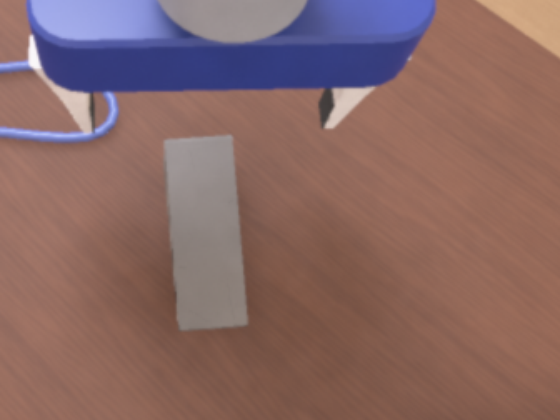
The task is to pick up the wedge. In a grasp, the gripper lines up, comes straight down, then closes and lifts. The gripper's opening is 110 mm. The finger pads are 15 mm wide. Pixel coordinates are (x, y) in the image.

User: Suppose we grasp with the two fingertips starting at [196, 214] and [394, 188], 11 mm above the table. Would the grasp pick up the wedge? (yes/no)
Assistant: no
